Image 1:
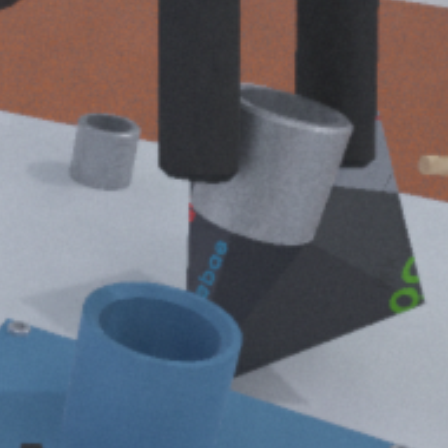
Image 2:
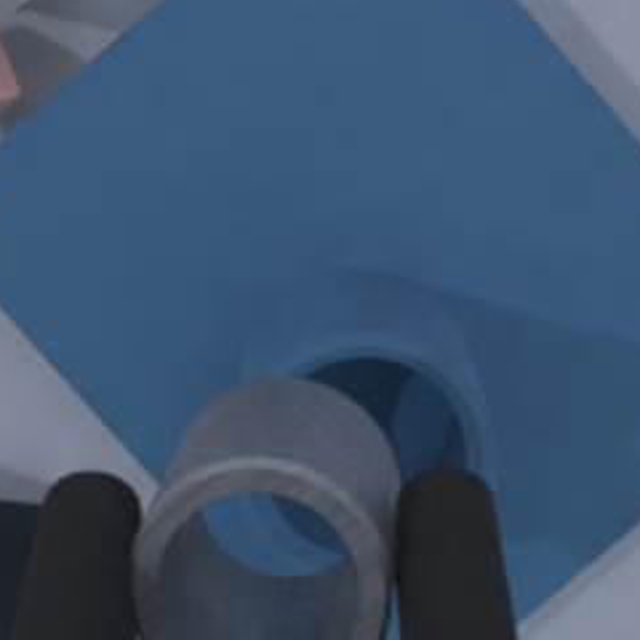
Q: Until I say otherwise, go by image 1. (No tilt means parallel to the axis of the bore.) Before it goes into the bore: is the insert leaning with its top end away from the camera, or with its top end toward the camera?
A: away
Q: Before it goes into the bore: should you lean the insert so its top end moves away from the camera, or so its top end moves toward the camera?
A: toward
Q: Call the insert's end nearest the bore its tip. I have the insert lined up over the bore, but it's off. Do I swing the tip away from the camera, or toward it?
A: Away from the camera.
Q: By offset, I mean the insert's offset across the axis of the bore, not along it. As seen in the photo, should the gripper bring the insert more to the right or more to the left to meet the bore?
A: It should bring it more to the left.
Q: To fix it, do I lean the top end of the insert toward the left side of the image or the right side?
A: Left side
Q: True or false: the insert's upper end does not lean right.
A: false
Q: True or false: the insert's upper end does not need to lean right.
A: true
